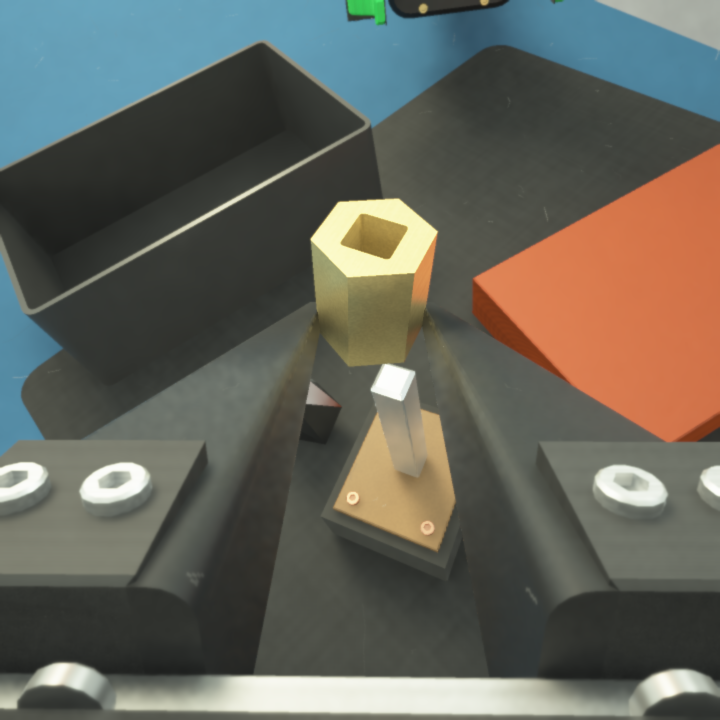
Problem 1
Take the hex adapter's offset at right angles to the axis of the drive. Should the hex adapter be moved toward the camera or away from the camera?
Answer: away from the camera

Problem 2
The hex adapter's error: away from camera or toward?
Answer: Toward the camera.

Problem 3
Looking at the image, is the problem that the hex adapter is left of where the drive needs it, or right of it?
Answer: It's left of it.

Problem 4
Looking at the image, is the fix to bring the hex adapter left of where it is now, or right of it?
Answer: The fix is to bring it right.

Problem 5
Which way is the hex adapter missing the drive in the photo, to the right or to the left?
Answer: It's missing it to the left.

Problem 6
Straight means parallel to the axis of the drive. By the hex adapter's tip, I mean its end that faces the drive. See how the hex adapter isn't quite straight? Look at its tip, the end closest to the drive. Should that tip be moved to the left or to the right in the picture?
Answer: Right

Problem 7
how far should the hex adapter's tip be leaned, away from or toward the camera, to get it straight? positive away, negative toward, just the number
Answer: +2°

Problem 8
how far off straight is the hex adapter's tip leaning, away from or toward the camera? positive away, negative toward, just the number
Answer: -2°

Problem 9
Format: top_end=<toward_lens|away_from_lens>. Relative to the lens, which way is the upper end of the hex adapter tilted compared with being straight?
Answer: top_end=away_from_lens
